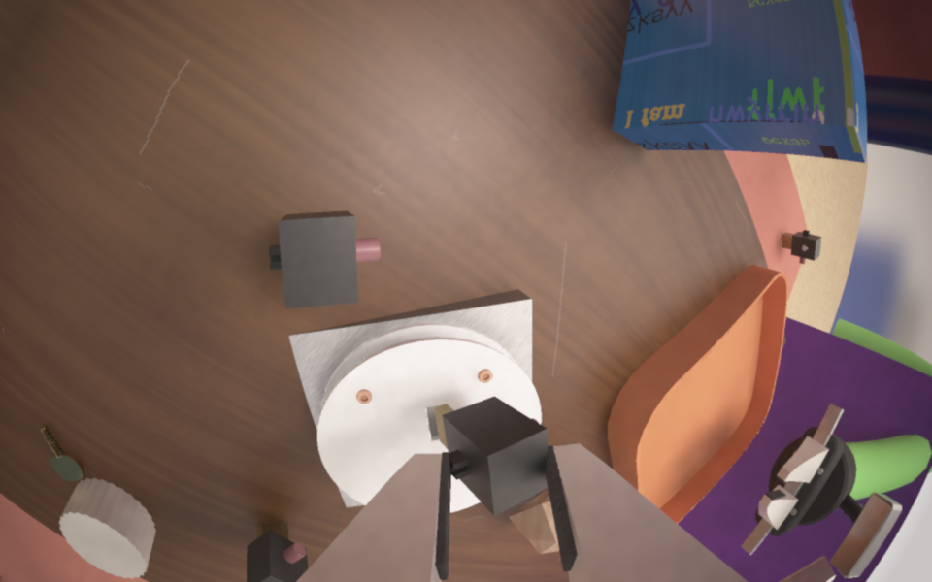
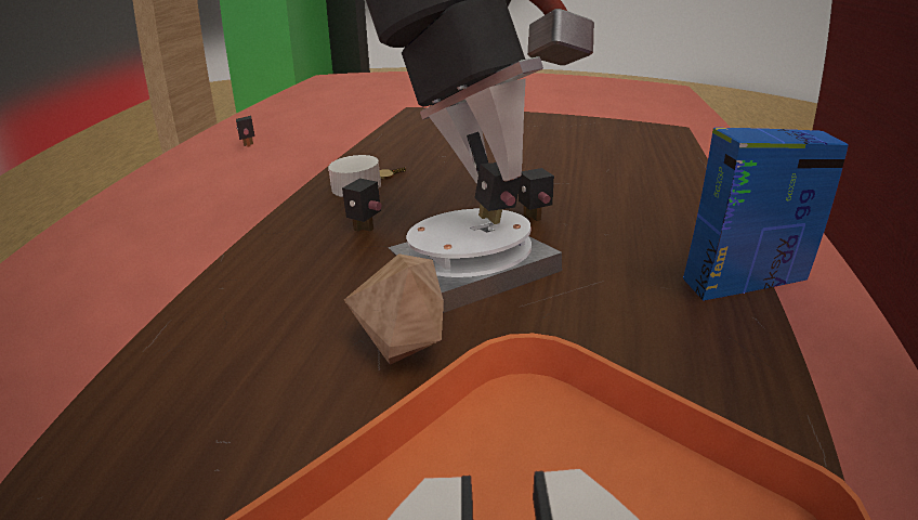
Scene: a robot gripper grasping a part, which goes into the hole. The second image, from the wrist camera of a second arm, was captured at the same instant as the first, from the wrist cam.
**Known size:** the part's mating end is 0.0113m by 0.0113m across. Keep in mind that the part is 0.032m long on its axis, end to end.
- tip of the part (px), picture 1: (453, 417)
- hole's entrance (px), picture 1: (450, 421)
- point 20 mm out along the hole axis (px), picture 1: (466, 465)
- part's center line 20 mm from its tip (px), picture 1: (491, 450)
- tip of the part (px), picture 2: (491, 219)
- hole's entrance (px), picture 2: (485, 228)
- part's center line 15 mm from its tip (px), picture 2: (496, 195)
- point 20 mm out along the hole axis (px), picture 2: (482, 194)
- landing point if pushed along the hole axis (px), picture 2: (492, 226)
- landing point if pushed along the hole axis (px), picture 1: (450, 409)
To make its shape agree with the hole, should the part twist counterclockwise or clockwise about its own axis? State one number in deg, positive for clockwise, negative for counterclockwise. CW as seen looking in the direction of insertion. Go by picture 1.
0
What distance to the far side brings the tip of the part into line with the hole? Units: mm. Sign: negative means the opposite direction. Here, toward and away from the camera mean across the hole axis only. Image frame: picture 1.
4.3
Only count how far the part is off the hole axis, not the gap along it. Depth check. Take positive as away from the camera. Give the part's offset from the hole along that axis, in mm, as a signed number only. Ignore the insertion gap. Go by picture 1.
-4.3
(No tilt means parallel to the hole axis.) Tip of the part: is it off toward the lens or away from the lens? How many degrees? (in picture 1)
Away from the lens, 4°
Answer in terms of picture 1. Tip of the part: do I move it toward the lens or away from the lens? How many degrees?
Toward the lens, 4°
